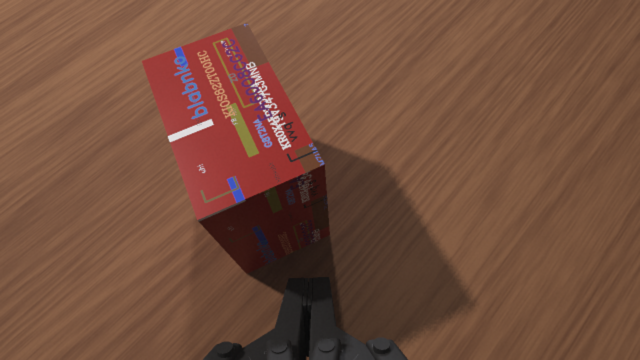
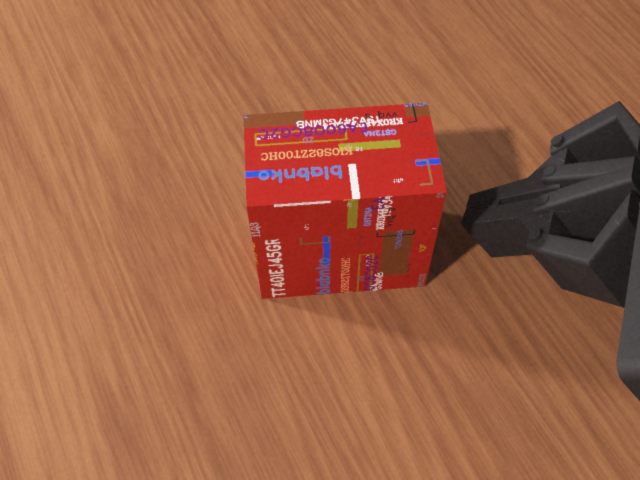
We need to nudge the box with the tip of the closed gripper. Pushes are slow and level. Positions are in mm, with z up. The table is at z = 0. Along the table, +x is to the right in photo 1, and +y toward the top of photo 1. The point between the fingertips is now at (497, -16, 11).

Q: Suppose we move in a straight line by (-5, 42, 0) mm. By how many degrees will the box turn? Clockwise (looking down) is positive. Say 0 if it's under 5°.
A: -17
